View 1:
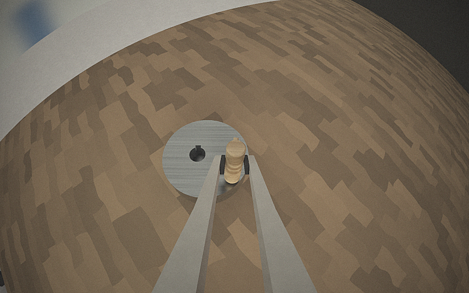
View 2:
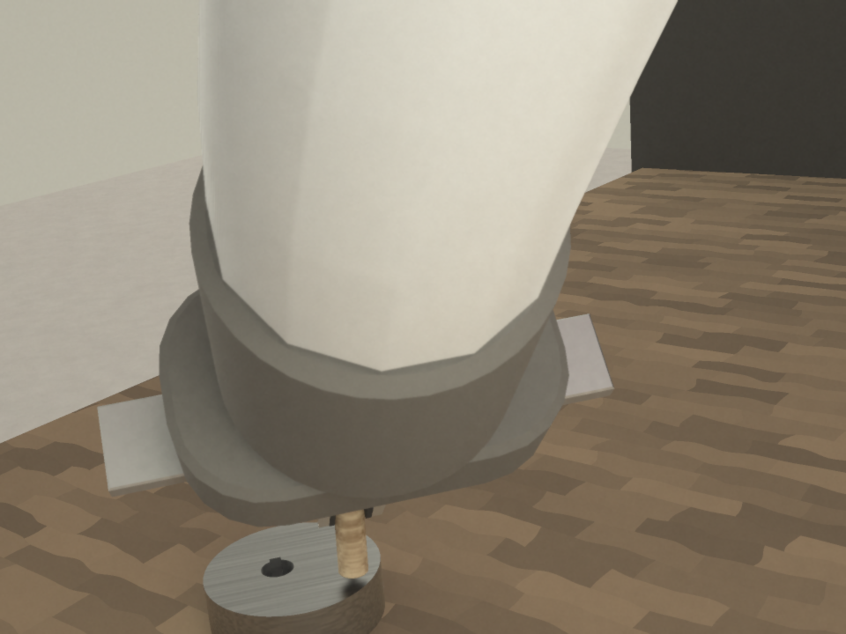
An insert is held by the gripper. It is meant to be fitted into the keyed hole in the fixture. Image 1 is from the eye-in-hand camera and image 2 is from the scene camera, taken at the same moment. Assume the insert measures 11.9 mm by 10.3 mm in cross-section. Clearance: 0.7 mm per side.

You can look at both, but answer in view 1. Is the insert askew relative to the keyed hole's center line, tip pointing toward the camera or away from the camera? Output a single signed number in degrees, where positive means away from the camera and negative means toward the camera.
-4
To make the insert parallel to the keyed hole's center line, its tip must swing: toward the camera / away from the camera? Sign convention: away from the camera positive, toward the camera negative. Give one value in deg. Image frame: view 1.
4
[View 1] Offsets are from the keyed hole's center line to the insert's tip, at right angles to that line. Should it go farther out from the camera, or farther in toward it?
Farther out from the camera, 21.8 mm.
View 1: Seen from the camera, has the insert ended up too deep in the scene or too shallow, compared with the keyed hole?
Too shallow
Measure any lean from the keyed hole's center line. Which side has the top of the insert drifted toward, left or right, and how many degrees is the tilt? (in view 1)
Right, 3°
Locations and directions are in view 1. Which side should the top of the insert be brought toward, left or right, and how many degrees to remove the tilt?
Left, 3°
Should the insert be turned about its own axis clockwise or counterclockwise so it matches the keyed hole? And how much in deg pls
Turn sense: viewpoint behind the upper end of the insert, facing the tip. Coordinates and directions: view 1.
1 degree counterclockwise
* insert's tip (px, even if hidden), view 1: [231, 176]
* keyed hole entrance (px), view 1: [197, 154]
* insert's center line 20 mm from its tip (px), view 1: [234, 161]
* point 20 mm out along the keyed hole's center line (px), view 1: [193, 139]
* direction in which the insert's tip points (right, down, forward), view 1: [-0.08, 0.58, 0.81]
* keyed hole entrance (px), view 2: [277, 568]
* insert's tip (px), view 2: [353, 572]
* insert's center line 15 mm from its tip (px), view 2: [350, 531]
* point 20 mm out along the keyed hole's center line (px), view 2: [270, 518]
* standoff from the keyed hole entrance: 3.1 mm
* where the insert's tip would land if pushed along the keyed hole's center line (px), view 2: [354, 580]
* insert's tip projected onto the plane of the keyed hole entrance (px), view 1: [231, 178]
